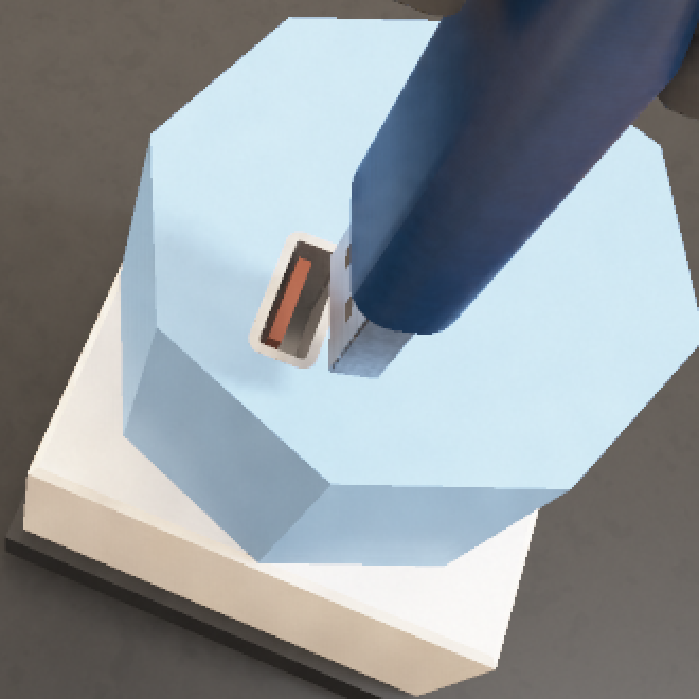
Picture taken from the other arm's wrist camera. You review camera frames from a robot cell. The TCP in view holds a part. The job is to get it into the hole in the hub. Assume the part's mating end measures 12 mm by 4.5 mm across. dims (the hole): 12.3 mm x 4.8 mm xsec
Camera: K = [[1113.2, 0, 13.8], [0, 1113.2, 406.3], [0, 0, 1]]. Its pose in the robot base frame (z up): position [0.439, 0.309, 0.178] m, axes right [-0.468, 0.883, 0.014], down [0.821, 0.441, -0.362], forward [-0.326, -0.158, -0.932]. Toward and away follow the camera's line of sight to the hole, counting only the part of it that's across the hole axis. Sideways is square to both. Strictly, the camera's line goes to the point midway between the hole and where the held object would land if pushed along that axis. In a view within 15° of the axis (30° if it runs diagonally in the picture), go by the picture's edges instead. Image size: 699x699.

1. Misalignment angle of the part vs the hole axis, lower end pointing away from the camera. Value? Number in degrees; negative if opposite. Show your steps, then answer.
If it were straight, the part would be seen about 31° from end-on
It's seen about 33° from end-on
Its upper end leans 33 - 31 = 2° farther from the camera, so its lower end points closer to the camera
=> -2

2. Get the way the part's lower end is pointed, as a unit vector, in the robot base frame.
[0.04, -0.01, -1.00]

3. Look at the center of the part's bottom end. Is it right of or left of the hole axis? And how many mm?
4.9 mm right

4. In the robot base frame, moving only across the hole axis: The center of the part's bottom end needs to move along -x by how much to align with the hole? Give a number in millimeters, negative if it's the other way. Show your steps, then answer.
Move right ≈ -4.9 mm, along [0.09, 1.00, 0.00]
Move farther from the camera ≈ 3.5 mm, along [-1.00, 0.09, 0.00]
x: -4.9 × 0.09 + 3.5 × -1.0 = -3.9 mm
=> 3.9

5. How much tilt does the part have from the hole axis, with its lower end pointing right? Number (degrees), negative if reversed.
-1

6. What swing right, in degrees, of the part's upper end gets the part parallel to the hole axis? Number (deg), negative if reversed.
-1

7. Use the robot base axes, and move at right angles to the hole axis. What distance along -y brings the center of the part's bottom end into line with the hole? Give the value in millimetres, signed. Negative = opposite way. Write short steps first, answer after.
Move right ≈ -4.9 mm, along [0.09, 1.00, 0.00]
Move farther from the camera ≈ 3.5 mm, along [-1.00, 0.09, 0.00]
y: -4.9 × 1.0 + 3.5 × 0.09 = -4.6 mm
=> 4.6

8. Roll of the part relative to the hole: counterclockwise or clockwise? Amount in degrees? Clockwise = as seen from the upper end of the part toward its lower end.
16° counterclockwise

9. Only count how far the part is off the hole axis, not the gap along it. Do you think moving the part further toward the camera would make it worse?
Yes

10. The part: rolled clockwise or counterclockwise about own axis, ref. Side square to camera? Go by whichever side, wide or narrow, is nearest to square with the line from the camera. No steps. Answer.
Counterclockwise
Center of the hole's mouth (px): (301, 298)
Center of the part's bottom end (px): (353, 316)
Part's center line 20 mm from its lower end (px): (442, 189)
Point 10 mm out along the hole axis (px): (329, 248)
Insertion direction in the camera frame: [-0.01, 0.36, 0.93]
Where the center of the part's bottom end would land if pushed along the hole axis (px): (329, 351)
